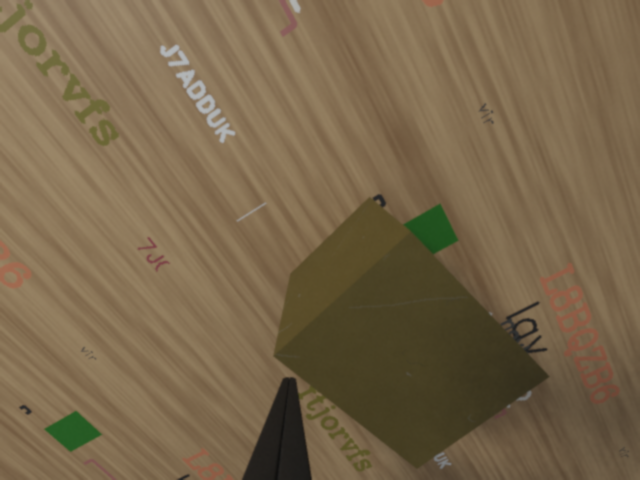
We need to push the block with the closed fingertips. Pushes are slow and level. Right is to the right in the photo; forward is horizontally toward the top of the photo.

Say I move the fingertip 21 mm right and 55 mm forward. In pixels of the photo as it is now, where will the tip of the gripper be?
[340, 263]

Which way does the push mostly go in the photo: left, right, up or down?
up

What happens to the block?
It slides, and turns clockwise by about 40° (seen from above).

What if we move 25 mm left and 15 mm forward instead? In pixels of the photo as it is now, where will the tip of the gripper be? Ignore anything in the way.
[229, 351]
